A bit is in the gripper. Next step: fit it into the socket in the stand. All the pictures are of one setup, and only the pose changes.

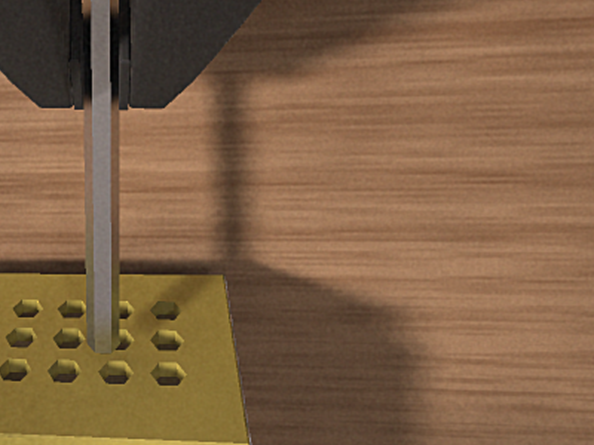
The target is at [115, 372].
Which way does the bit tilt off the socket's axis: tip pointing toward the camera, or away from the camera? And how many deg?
4° toward
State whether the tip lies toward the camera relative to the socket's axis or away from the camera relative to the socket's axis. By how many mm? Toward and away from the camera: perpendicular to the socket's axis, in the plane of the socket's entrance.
3.9 mm away
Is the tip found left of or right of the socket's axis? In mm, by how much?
2.0 mm left
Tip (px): [103, 345]

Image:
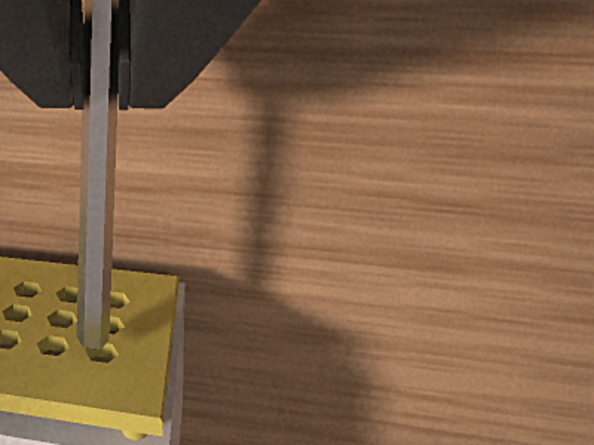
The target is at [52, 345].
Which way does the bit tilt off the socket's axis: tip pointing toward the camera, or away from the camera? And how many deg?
2° away
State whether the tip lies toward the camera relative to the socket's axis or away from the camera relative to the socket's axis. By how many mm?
2.2 mm toward
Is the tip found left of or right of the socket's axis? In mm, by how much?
8.1 mm right
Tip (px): [92, 340]

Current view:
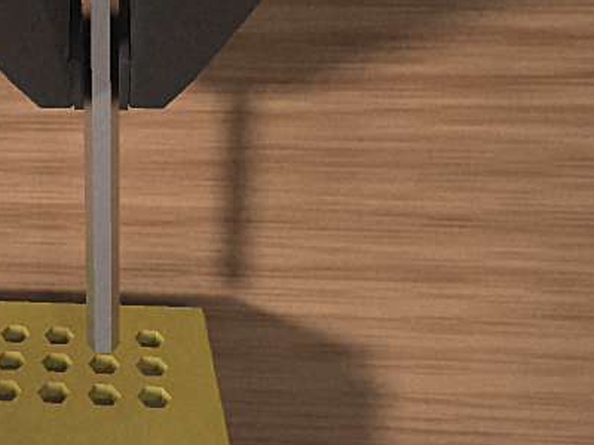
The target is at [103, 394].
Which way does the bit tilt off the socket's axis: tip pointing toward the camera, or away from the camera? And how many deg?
0°
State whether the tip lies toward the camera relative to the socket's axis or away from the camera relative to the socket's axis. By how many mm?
0.0 mm
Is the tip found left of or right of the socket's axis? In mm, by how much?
0.0 mm
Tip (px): [103, 345]

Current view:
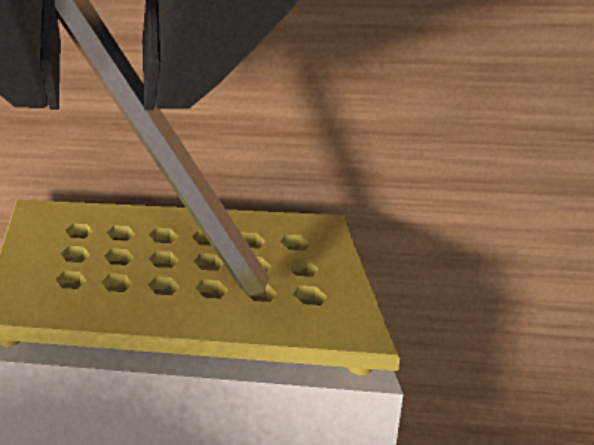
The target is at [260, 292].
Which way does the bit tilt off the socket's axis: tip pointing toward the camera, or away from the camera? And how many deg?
14° away
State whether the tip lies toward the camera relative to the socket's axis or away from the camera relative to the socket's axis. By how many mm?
3.9 mm toward
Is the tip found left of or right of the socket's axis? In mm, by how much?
1.0 mm left
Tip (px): [255, 284]

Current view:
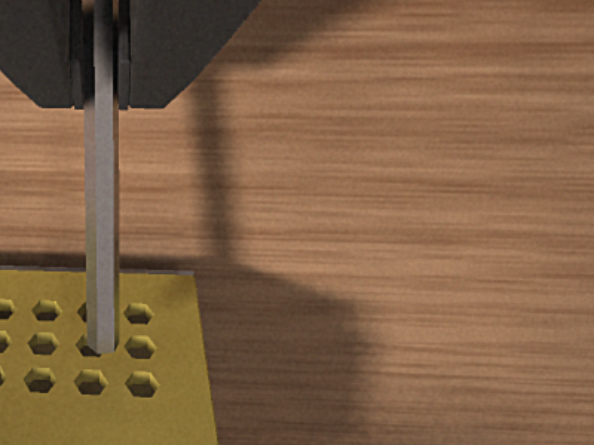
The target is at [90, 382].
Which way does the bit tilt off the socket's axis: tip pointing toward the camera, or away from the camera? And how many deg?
11° toward
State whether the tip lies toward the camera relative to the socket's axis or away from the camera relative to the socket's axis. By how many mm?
3.4 mm away
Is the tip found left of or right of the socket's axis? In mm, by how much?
2.6 mm right
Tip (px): [103, 345]

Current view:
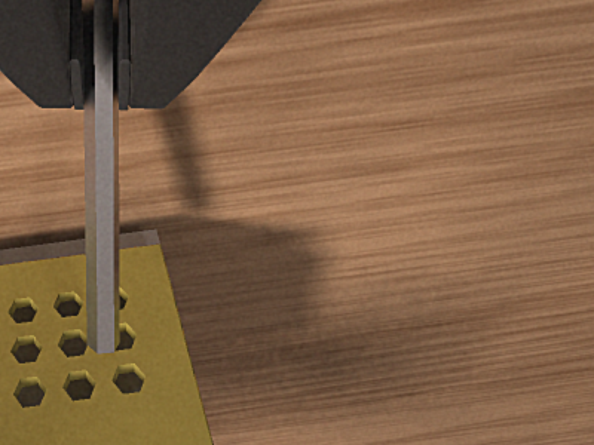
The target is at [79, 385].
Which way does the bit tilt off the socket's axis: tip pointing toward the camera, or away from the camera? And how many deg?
24° toward
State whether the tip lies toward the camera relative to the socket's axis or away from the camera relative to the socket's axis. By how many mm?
3.2 mm away
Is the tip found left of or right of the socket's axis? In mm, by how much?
5.6 mm right
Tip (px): [103, 345]

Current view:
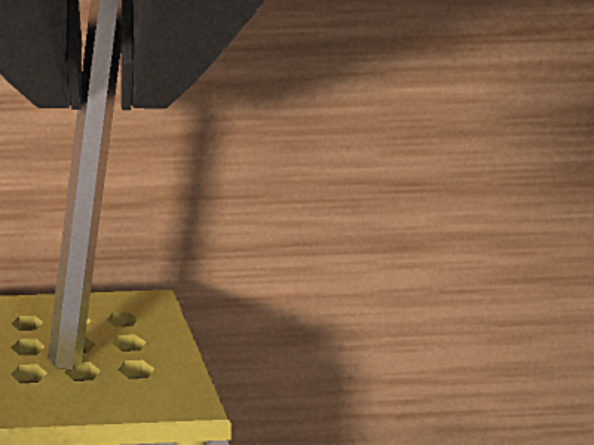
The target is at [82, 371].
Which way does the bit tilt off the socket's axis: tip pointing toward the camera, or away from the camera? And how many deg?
1° toward
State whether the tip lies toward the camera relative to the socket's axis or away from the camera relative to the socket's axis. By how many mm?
2.3 mm away
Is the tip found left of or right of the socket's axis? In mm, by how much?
3.4 mm left
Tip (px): [64, 362]

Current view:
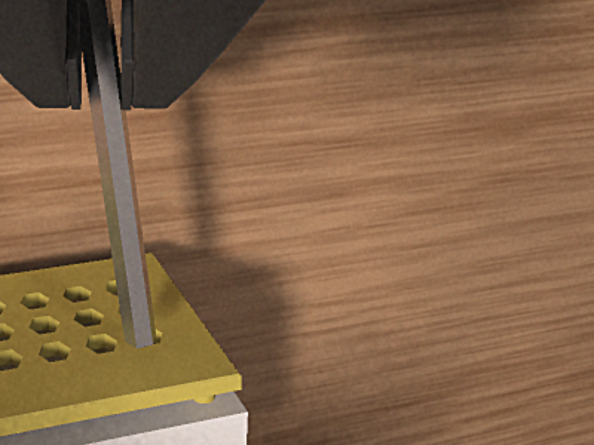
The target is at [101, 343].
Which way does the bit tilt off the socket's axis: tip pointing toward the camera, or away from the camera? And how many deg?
2° away
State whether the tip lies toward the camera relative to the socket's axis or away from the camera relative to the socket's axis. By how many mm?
4.6 mm toward
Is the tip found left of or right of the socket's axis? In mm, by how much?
8.0 mm right
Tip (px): [140, 339]
